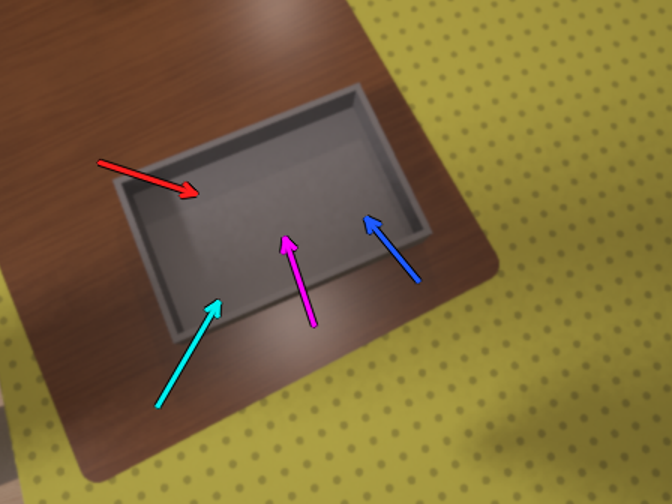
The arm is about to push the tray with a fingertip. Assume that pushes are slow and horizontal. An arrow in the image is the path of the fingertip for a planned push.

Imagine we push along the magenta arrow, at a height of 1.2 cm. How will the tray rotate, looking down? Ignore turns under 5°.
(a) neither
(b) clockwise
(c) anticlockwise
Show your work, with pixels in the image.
The push goes from (314, 325) to (285, 238).
In the image, it goes mostly up.
The center of mass is at (273, 214).
The push's line passes through the center of mass.
Pushing up, through the center of mass, slides it with almost no turn.
Answer: a
